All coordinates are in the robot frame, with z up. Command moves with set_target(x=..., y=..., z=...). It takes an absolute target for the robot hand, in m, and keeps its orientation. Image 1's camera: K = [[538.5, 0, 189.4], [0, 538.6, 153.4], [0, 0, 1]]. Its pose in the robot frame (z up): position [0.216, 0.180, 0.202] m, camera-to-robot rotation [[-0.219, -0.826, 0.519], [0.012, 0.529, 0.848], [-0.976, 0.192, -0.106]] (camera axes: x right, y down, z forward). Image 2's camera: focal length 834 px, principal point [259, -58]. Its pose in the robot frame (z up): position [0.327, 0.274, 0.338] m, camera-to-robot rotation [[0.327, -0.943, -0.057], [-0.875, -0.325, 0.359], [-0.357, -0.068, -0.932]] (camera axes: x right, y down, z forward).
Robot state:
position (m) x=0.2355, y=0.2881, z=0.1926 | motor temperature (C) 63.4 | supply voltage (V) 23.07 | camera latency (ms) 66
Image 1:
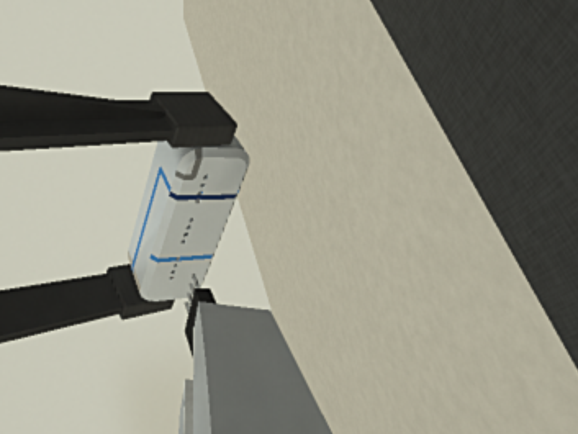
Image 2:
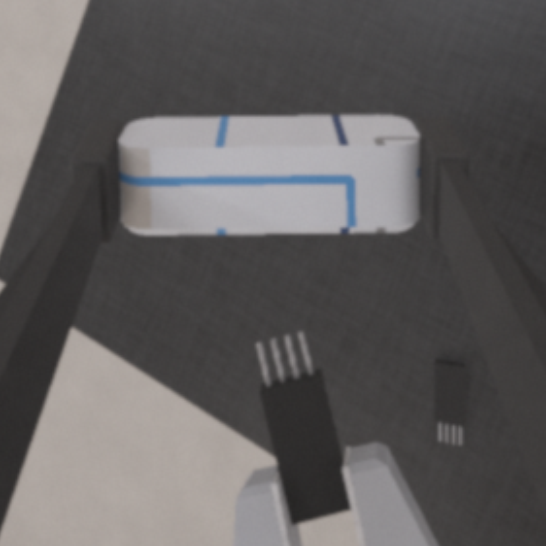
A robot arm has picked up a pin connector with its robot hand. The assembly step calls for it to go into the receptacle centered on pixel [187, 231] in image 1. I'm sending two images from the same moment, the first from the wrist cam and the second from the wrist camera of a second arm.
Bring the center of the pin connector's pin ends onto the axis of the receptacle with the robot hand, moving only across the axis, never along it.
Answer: set_target(x=0.2356, y=0.2903, z=0.1868)
